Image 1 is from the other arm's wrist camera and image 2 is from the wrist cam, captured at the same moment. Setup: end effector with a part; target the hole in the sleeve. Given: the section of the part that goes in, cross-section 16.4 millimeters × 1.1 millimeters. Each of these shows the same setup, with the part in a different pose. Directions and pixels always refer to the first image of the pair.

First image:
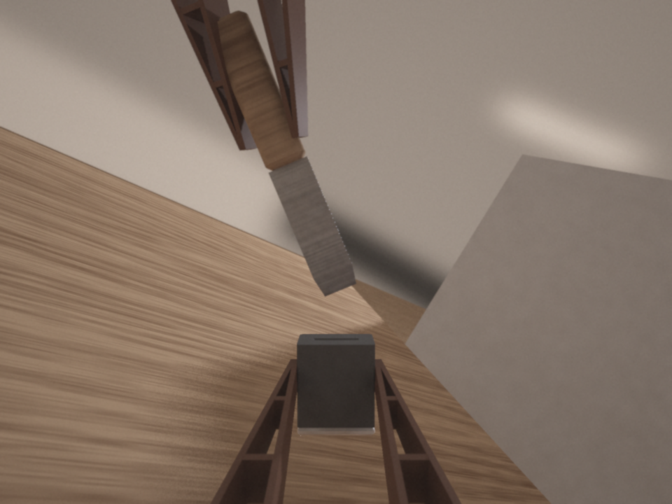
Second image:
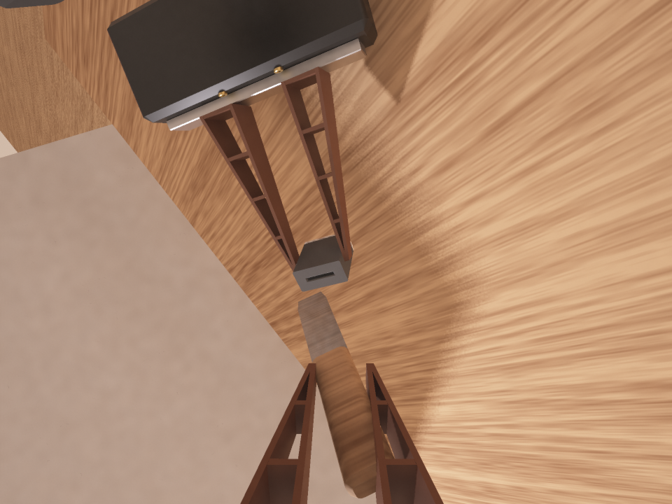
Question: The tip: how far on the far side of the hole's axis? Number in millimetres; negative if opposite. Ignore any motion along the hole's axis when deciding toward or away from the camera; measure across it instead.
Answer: -1.3

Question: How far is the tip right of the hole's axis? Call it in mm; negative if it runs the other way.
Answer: +1.9

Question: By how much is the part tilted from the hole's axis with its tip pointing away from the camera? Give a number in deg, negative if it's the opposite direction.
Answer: 0

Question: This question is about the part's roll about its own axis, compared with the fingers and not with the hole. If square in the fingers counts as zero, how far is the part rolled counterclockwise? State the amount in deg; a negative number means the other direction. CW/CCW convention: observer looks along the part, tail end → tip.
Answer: +21
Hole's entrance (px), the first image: [335, 339]
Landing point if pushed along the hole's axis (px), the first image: [340, 340]
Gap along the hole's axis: 20.2 mm

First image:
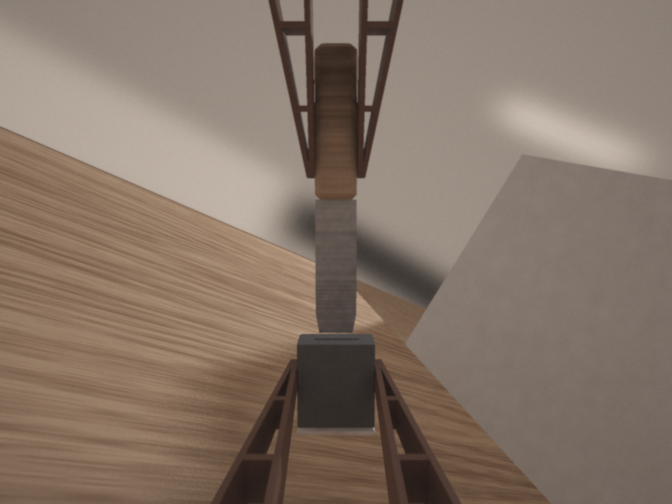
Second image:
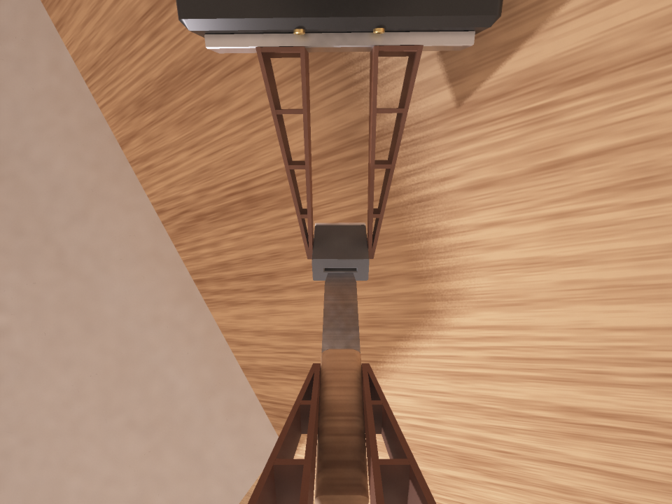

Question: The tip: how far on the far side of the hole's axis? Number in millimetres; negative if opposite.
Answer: 0.0

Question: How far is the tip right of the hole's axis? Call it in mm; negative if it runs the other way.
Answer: 0.0

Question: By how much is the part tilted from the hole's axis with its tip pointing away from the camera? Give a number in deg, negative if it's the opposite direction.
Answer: 0

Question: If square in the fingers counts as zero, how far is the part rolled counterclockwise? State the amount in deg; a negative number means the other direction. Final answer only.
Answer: 0
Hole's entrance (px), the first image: [335, 339]
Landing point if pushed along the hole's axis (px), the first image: [336, 339]
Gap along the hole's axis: 2.6 mm

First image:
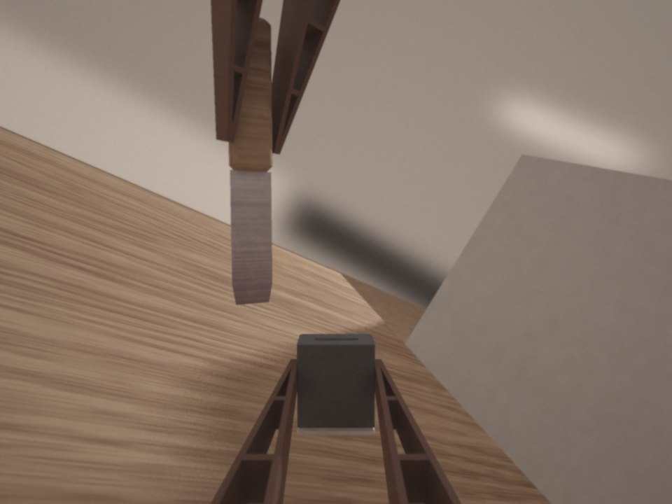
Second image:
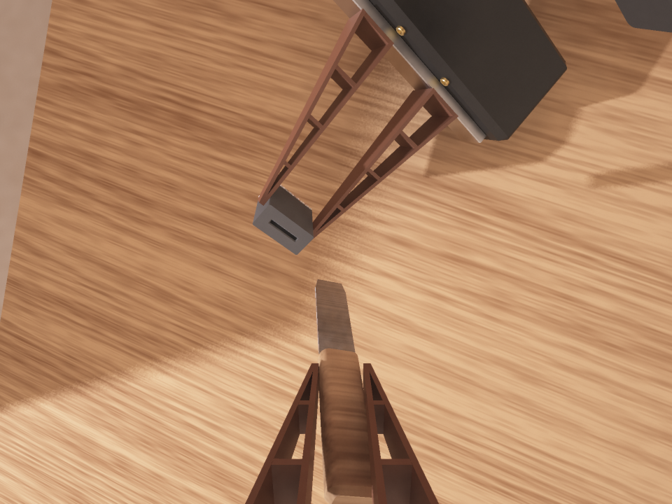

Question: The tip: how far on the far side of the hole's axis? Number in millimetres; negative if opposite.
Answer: +5.9

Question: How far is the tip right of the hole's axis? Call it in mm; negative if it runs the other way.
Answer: -33.5

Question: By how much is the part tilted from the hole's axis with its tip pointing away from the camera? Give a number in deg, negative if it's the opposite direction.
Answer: 0

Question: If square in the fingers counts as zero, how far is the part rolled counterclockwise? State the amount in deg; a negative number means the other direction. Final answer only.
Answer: -17
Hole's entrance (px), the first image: [335, 339]
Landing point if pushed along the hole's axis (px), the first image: [253, 337]
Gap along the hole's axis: 14.1 mm

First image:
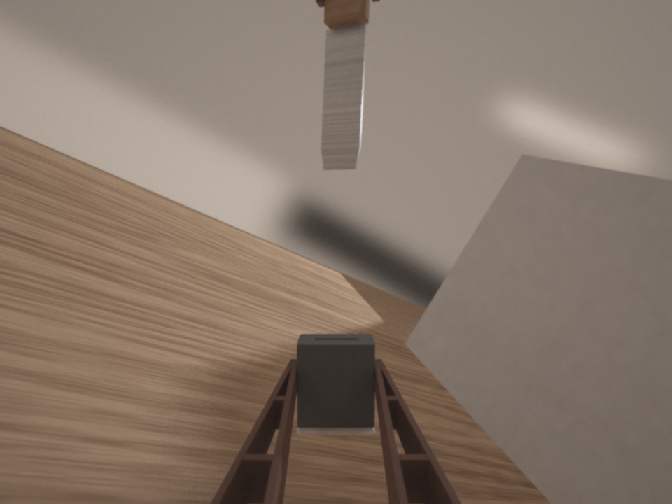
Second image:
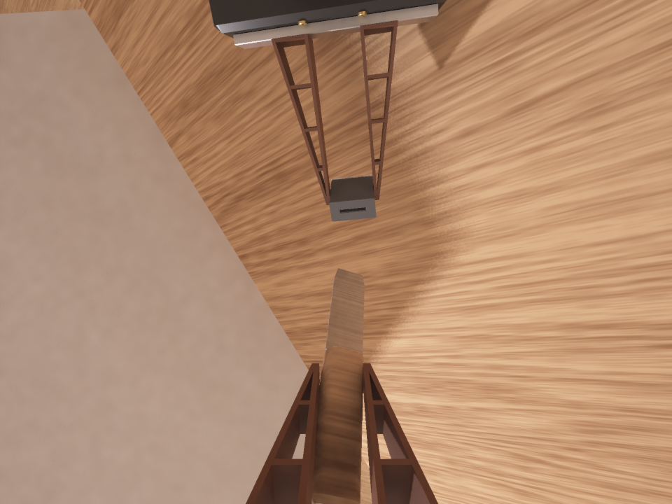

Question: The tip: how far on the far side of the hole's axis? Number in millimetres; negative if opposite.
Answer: -2.5

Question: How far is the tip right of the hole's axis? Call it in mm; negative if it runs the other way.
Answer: +1.4

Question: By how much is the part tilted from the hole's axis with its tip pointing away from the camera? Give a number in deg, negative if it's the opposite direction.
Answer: 0

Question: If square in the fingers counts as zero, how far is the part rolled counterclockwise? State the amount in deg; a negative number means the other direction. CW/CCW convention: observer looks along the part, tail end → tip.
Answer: -18
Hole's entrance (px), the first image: [335, 339]
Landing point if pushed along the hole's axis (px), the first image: [339, 340]
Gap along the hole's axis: 67.4 mm

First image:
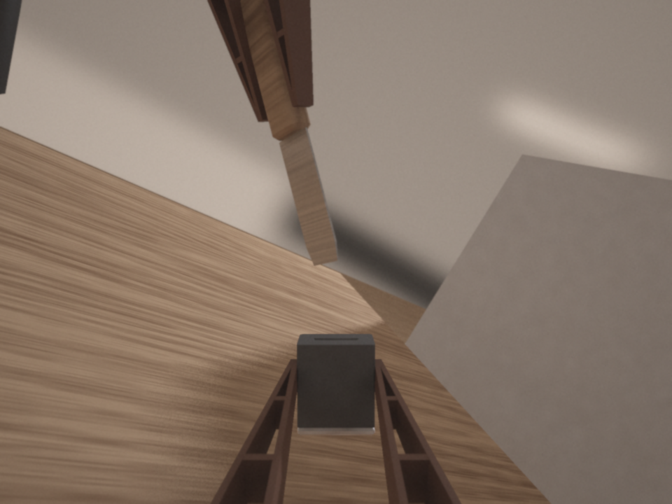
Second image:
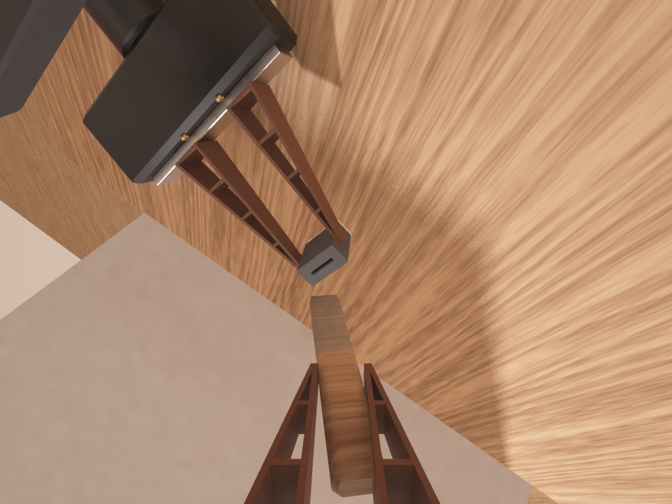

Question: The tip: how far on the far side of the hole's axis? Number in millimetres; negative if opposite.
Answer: +2.6

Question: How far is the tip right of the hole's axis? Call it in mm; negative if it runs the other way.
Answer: -4.0

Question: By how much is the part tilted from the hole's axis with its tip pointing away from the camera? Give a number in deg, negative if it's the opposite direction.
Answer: -3

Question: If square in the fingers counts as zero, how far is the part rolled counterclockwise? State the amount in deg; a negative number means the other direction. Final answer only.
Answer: 0
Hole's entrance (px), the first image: [335, 339]
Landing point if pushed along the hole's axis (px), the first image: [326, 337]
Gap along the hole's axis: 30.5 mm
